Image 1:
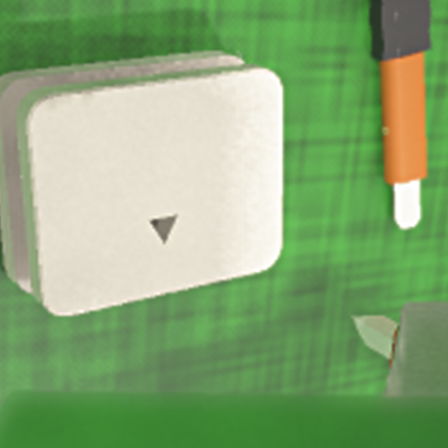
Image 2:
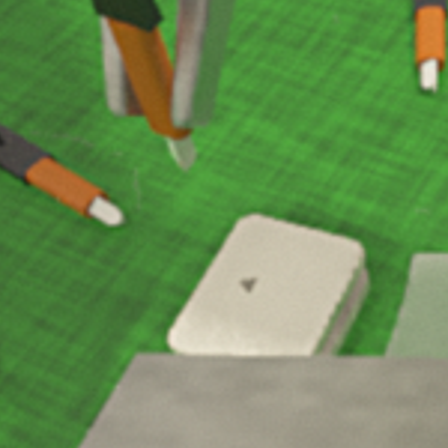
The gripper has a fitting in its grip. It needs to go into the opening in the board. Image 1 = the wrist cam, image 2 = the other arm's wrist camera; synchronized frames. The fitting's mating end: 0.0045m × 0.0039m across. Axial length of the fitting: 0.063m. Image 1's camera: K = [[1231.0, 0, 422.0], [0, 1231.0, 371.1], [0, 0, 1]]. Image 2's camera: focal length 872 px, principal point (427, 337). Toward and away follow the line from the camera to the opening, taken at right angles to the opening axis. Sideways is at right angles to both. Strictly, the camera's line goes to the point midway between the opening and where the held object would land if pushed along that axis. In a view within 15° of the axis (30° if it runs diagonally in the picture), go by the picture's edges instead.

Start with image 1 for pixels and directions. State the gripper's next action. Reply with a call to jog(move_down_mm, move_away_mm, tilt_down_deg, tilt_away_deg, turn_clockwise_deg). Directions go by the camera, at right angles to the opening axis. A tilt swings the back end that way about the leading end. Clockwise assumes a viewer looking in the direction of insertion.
jog(2.9, -3.7, 1, 0, -7)
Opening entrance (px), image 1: (164, 226)
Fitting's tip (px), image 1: (359, 321)
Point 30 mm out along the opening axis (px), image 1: (271, 292)
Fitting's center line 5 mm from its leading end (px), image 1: (383, 334)
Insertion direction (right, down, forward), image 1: [-0.63, -0.38, 0.67]
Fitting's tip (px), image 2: (186, 165)
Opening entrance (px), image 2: (248, 283)
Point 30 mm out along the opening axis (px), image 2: (216, 197)
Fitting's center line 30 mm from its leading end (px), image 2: (136, 35)
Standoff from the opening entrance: 44.0 mm
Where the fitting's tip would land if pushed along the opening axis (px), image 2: (239, 299)
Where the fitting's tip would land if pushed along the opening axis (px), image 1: (190, 221)
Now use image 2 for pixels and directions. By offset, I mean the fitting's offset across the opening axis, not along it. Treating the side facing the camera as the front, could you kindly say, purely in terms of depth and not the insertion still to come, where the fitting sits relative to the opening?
In front of it
